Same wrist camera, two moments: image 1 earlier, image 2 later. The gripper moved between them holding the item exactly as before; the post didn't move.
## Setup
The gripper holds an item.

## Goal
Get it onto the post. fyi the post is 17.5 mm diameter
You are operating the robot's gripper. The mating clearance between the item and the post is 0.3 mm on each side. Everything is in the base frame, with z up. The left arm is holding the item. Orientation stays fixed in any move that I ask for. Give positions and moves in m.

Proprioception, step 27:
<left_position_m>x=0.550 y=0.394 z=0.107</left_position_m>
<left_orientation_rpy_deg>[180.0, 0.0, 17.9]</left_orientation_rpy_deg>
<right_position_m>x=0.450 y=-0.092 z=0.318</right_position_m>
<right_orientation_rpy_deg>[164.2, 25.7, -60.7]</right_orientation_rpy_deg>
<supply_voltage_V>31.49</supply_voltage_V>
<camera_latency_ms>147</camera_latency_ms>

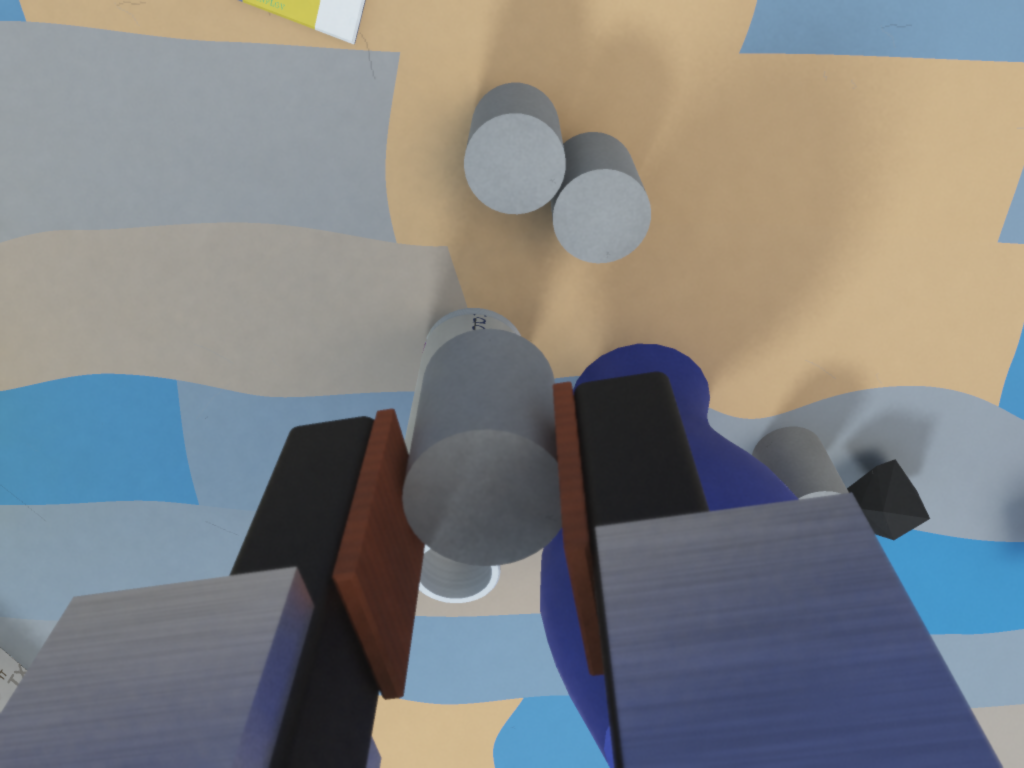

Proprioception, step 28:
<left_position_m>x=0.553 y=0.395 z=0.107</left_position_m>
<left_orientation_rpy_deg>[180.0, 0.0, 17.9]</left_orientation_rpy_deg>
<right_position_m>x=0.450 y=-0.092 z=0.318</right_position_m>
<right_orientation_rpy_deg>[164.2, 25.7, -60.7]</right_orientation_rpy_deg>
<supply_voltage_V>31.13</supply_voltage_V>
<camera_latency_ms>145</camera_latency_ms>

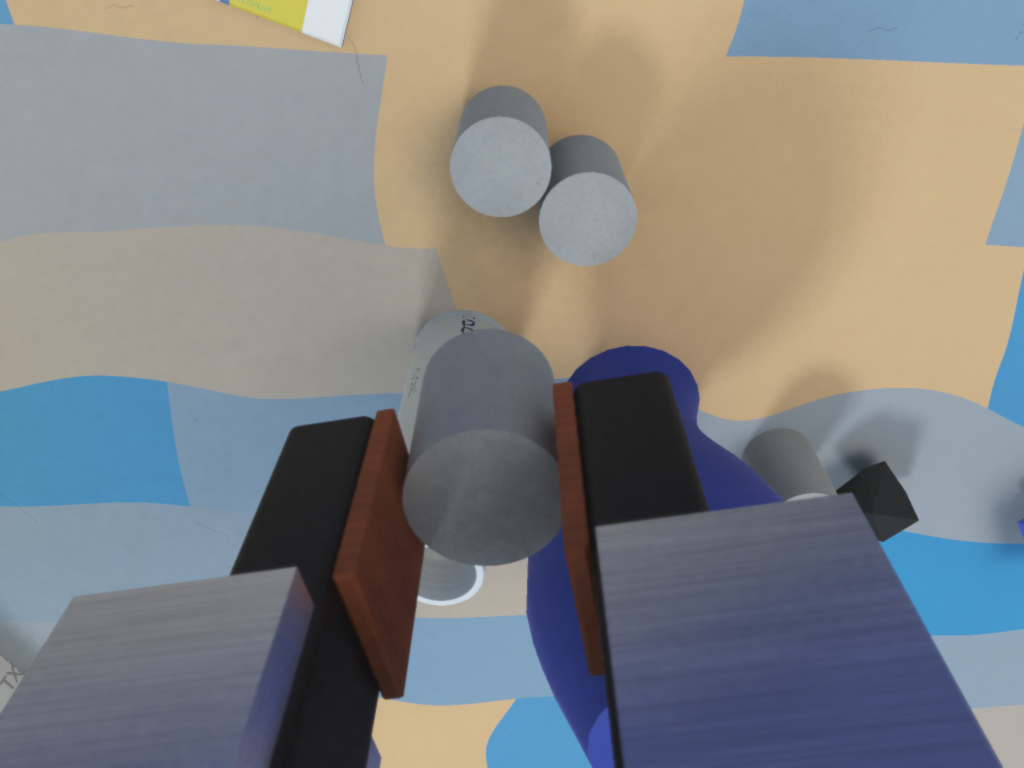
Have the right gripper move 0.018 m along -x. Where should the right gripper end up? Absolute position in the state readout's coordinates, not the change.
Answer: x=0.432 y=-0.092 z=0.318
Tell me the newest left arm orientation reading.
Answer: [180.0, 0.0, 17.9]
